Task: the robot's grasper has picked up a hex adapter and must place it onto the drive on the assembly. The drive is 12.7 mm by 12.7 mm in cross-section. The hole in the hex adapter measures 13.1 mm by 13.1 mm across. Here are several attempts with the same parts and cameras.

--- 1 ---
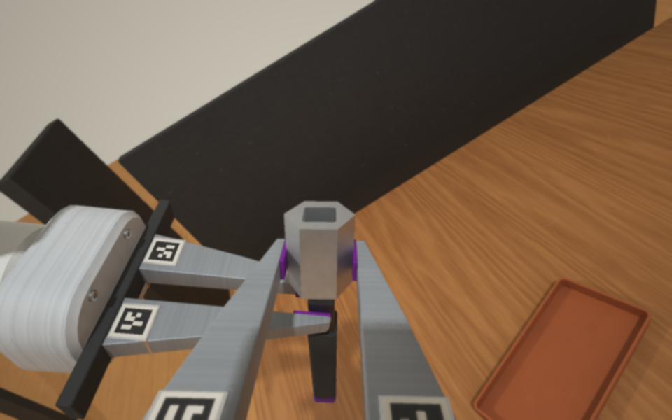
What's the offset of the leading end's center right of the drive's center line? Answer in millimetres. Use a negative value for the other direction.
-0.4
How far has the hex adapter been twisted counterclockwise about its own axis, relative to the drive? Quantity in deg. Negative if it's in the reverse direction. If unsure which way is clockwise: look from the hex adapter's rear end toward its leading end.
1
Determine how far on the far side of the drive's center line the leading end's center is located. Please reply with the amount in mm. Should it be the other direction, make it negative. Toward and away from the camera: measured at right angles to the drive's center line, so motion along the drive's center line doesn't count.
-6.2
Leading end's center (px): [320, 281]
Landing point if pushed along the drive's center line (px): [321, 303]
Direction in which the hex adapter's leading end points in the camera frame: [-0.01, 0.90, 0.44]

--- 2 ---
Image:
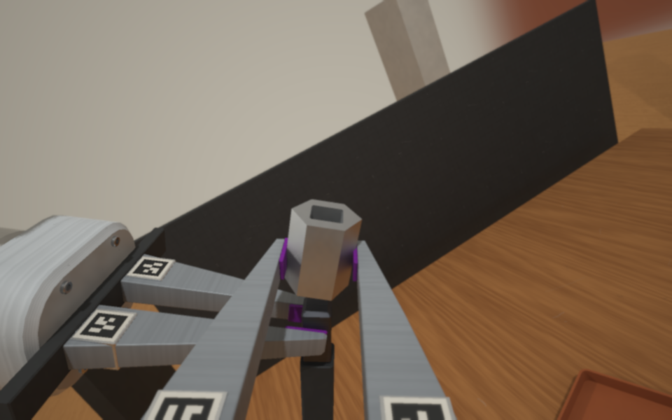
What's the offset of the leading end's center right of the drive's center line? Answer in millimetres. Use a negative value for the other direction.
-0.4
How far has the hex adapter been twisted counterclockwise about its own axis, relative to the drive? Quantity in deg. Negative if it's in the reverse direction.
0
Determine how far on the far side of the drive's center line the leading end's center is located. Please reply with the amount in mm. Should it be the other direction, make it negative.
3.3
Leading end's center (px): [315, 281]
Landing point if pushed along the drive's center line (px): [316, 299]
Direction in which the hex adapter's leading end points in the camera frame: [-0.16, 0.90, 0.41]

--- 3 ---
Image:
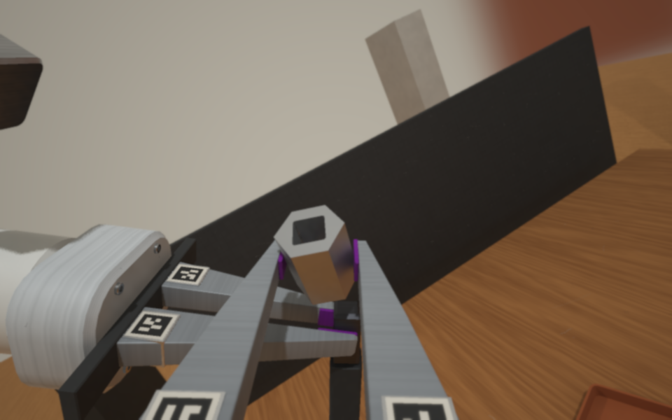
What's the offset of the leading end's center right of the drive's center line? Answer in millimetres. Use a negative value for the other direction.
-9.2
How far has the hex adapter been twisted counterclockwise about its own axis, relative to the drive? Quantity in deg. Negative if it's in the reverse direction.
3
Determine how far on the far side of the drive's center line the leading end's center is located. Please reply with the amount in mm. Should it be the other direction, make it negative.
-1.0
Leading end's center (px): [327, 278]
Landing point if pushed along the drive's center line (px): [327, 308]
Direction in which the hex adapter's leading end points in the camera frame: [0.21, 0.71, 0.68]

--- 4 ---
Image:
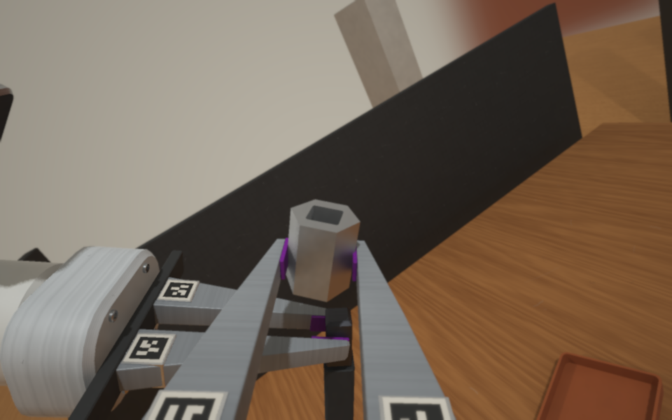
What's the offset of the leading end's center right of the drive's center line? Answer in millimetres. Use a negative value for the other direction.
-9.6
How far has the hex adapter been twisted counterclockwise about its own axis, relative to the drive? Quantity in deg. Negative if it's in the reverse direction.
-14
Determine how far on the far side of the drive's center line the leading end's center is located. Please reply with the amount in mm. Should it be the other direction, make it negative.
-8.0
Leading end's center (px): [316, 281]
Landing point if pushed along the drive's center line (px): [318, 326]
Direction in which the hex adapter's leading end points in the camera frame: [-0.12, 0.89, 0.44]

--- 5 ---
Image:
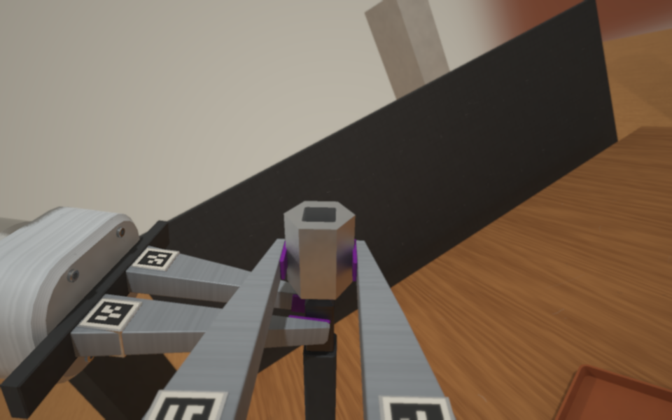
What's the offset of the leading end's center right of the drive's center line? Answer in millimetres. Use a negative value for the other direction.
0.0
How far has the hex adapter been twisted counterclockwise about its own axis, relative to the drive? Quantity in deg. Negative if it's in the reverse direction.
0
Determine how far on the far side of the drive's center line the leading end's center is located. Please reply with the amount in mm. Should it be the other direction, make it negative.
0.0
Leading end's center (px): [320, 281]
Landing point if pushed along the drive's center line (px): [320, 293]
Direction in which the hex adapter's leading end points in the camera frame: [-0.01, 0.90, 0.44]

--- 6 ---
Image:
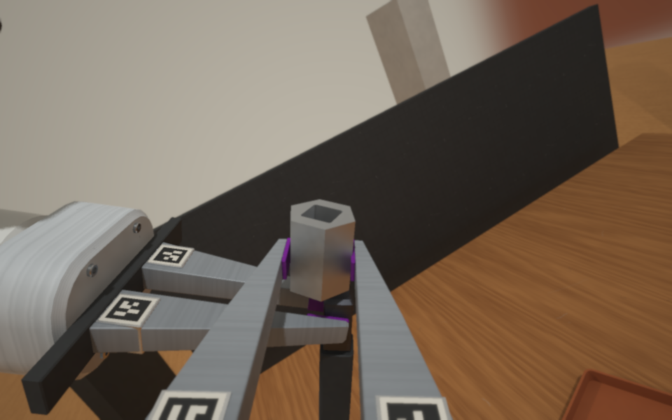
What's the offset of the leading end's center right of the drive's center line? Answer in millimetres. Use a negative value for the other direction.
-8.9
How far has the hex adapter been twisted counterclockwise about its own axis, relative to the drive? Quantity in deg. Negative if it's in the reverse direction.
-23
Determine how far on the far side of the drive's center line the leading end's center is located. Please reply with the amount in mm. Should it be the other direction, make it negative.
0.5
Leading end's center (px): [318, 281]
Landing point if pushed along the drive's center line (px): [318, 291]
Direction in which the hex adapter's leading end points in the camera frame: [-0.06, 0.91, 0.41]

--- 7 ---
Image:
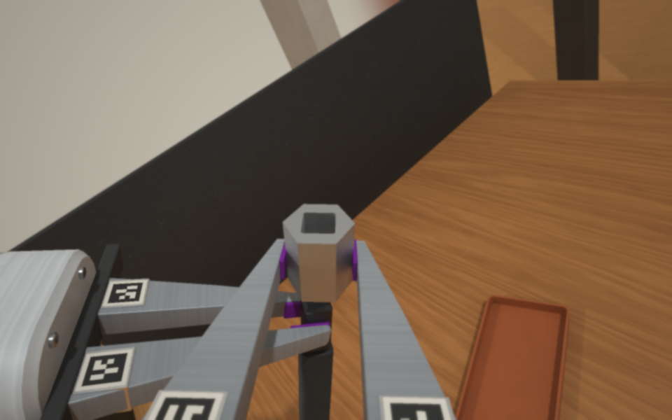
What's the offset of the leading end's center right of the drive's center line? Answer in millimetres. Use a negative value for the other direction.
1.7
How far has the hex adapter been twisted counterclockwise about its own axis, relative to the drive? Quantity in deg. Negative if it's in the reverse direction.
-17
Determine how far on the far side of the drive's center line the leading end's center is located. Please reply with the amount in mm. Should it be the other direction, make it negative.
0.4
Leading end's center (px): [320, 280]
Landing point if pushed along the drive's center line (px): [319, 298]
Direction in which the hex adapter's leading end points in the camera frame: [-0.01, 0.80, 0.60]

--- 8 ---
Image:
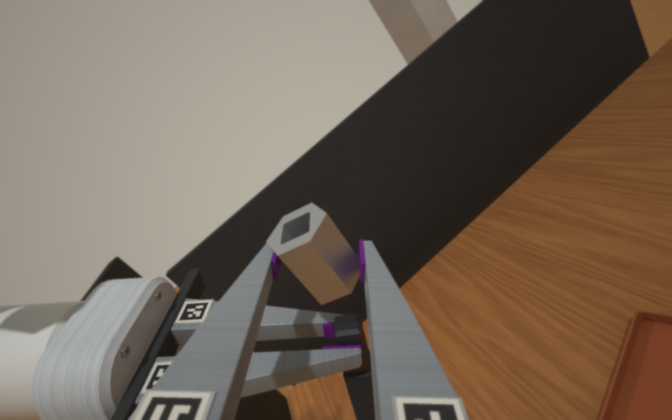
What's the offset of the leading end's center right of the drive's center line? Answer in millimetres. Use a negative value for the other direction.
0.4
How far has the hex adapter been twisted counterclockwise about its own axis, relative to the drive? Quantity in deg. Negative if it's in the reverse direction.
0
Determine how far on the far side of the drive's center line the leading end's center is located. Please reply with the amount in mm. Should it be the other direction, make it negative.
2.0
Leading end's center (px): [335, 277]
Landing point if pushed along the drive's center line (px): [346, 318]
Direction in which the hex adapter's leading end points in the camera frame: [0.49, 0.70, 0.52]
